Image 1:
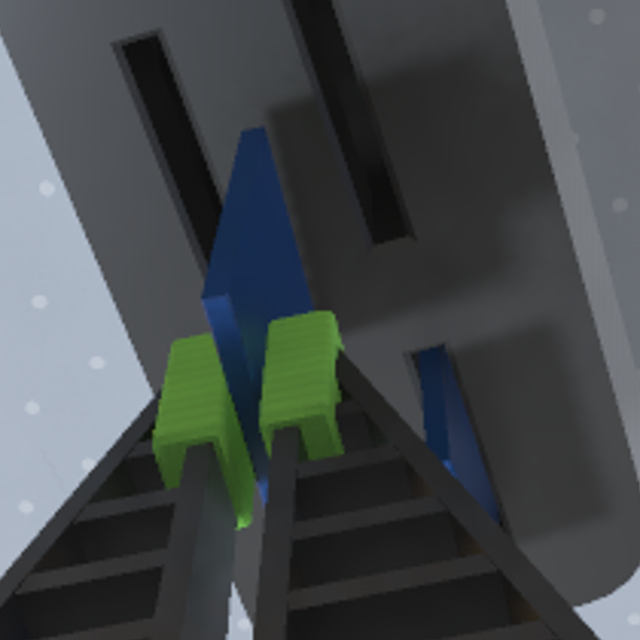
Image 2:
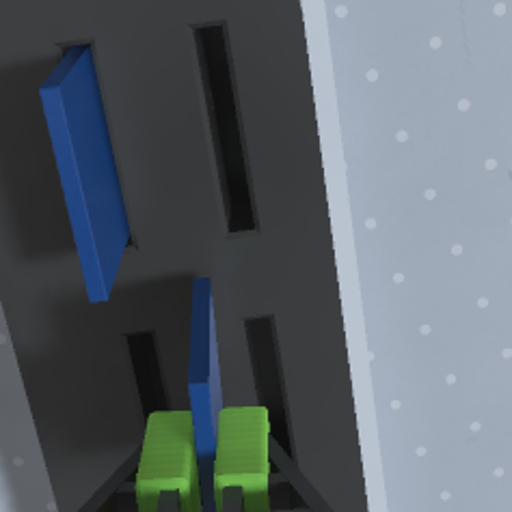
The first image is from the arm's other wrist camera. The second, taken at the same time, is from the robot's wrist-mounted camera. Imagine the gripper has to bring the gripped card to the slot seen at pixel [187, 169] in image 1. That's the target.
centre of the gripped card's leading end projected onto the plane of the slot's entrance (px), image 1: [286, 233]
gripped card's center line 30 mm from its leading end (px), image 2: [209, 477]
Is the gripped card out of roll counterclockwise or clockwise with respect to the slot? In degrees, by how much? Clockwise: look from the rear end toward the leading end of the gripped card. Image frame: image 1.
clockwise, 5°
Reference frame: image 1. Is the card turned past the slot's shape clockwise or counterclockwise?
clockwise
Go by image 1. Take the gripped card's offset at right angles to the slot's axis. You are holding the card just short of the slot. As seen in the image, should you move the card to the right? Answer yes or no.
No
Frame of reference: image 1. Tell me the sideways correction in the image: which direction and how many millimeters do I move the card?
Left, 9.8 mm
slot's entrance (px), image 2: [270, 405]
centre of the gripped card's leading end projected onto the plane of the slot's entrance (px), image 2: [211, 354]
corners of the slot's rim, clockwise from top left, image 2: [243, 322], [269, 318], [296, 483], [271, 486]
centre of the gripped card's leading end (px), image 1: [285, 246]
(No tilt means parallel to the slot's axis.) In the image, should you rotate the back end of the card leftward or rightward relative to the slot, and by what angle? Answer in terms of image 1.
Rightward, 2°
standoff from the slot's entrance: 3.0 mm
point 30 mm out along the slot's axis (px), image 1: [154, 320]
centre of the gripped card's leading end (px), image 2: [210, 364]
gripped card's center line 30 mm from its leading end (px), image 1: [258, 421]
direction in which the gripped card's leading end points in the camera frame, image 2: [-0.08, -0.43, 0.90]
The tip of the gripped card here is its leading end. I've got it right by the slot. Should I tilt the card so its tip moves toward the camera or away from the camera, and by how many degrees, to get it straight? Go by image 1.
Tip away from the camera, 2°
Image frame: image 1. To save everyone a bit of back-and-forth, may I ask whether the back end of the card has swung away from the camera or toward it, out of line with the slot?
Away
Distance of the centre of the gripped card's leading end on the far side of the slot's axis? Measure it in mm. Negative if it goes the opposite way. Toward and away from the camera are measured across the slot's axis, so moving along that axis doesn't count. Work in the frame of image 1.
4.8
